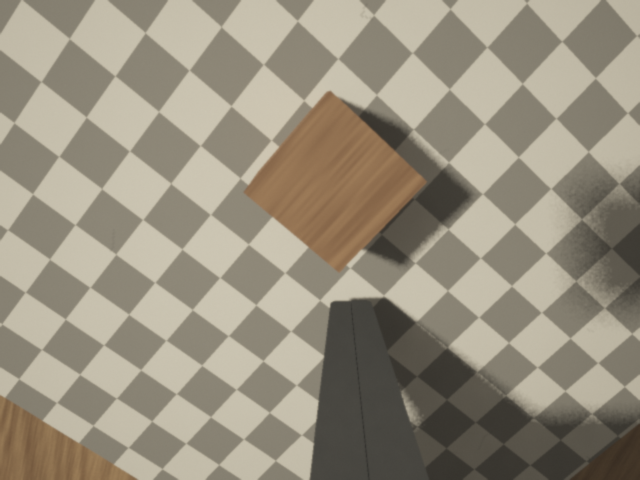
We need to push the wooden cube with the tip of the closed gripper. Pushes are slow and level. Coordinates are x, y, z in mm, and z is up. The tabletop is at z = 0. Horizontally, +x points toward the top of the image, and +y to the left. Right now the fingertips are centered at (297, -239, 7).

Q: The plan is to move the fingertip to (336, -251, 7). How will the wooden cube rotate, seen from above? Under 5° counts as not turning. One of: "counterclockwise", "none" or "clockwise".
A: counterclockwise

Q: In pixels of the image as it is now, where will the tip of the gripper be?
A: (396, 173)

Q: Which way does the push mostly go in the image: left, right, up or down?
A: up

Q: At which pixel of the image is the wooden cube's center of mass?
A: (332, 176)

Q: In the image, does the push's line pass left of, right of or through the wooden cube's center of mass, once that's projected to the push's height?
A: Right of it

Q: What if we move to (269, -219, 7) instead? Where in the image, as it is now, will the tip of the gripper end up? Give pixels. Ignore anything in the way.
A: (283, 389)

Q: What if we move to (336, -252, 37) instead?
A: (428, 194)
